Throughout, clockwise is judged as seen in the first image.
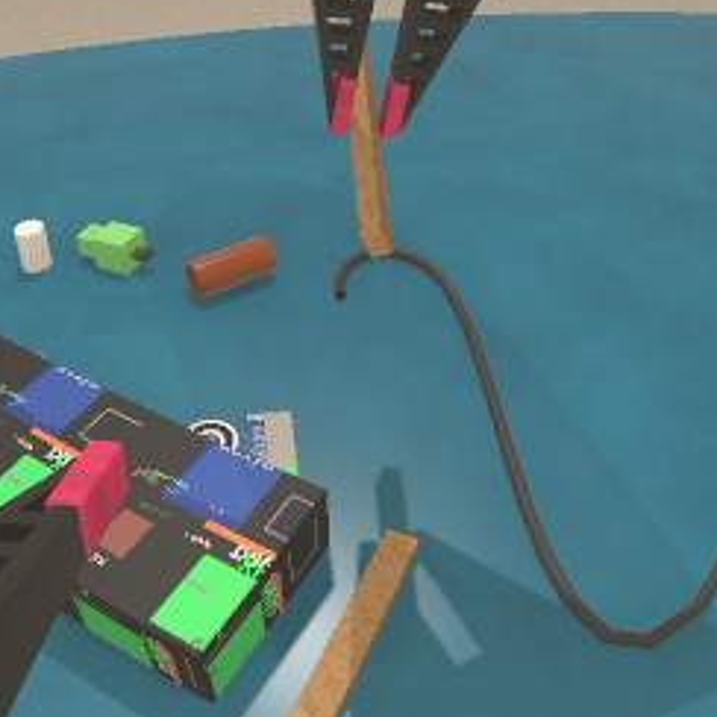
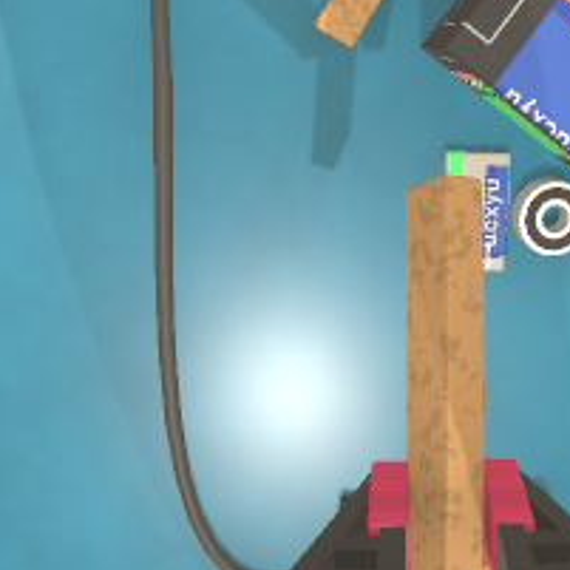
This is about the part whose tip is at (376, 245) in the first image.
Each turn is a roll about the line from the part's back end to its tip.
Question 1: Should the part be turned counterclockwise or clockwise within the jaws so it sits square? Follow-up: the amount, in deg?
clockwise, 30.8 degrees
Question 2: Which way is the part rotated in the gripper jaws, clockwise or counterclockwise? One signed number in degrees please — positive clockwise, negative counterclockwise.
-30.8
